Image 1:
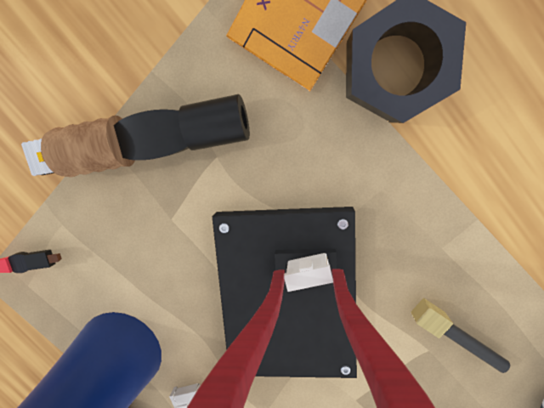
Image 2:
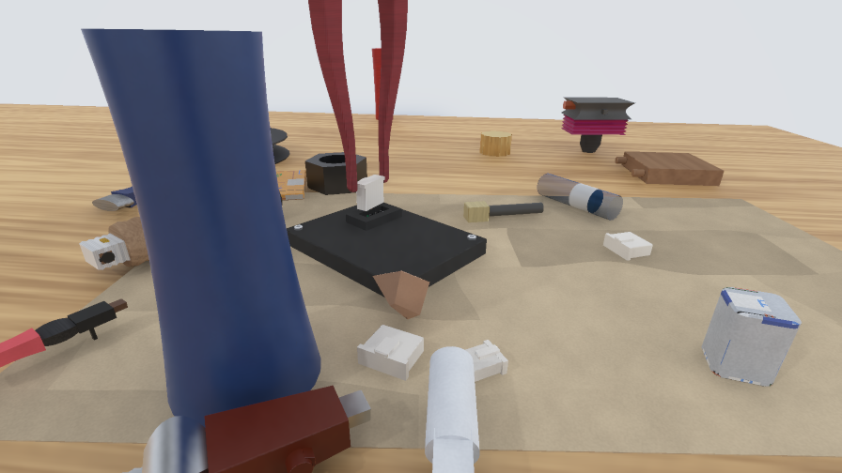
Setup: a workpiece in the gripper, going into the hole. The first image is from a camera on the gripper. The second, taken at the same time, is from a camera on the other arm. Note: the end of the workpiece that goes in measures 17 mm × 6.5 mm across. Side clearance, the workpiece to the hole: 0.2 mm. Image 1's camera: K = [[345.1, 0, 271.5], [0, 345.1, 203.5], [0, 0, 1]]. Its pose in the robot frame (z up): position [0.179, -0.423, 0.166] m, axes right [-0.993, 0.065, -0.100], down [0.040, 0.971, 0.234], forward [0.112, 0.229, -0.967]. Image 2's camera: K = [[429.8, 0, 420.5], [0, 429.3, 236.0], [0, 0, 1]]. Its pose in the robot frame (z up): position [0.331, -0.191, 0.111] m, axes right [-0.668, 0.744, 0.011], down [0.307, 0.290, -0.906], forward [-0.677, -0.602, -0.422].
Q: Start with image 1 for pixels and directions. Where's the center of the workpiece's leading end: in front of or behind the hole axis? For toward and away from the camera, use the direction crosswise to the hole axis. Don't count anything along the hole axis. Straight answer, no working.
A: in front

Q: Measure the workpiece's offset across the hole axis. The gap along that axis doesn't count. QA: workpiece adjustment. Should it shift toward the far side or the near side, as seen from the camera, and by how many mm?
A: Far side, 4.2 mm

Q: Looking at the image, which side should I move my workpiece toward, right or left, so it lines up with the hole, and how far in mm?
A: Left, 1.1 mm

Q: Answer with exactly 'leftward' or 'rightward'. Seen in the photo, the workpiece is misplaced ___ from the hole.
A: rightward

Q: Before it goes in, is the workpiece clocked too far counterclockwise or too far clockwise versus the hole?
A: counterclockwise

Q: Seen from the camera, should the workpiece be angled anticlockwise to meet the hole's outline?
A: No

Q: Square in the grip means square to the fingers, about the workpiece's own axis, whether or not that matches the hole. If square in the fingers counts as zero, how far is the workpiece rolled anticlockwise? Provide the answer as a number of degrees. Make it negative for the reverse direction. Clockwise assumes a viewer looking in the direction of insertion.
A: 12
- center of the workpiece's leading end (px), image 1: (308, 263)
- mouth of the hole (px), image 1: (305, 270)
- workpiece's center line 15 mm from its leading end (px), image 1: (308, 278)
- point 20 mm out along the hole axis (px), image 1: (305, 292)
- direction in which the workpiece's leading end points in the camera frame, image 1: [0.10, -0.23, 0.97]
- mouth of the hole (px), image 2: (374, 211)
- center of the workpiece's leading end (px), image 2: (370, 205)
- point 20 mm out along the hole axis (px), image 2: (372, 176)
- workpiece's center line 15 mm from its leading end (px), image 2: (369, 180)
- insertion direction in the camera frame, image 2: [-0.01, 0.91, 0.42]
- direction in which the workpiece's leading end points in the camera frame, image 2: [-0.01, 0.91, 0.42]
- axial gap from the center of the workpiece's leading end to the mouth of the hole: 1.8 mm
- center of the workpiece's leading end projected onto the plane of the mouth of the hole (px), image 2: (370, 208)
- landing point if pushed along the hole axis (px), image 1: (308, 261)
